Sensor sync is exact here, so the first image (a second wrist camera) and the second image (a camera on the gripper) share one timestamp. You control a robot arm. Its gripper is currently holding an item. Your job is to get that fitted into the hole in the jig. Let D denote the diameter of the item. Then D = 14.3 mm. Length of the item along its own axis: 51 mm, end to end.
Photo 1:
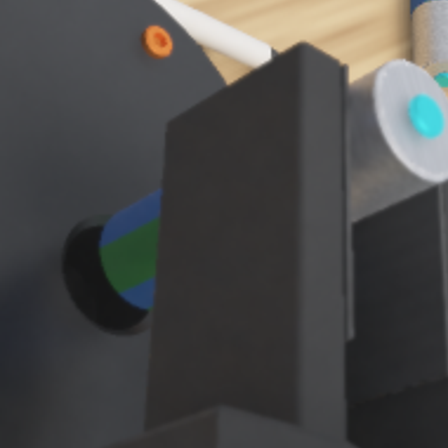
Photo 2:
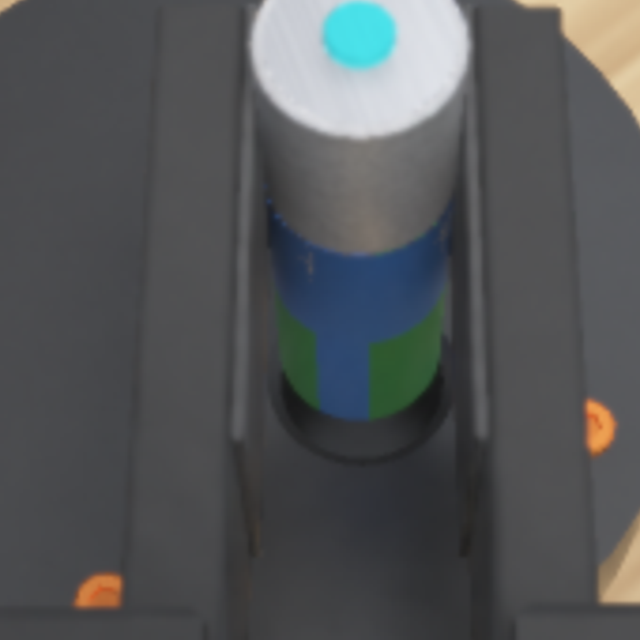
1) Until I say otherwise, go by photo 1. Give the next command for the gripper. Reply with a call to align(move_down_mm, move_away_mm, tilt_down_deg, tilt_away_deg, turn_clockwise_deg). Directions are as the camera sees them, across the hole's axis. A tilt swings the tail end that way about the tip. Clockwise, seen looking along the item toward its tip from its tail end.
align(0.2, 0.1, 0, 0, 0)
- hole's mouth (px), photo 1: [115, 274]
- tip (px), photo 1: [143, 259]
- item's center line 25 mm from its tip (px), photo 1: [267, 196]
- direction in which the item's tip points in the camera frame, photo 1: [-0.71, 0.35, 0.61]
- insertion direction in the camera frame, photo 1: [-0.71, 0.35, 0.61]
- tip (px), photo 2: [359, 346]
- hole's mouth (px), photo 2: [362, 375]
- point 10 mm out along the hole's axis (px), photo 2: [362, 330]
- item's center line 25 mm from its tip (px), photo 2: [359, 216]
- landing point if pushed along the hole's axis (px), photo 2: [359, 374]
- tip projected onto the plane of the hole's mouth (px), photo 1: [114, 273]
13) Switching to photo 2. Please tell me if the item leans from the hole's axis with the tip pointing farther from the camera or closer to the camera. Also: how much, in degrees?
0.0 degrees
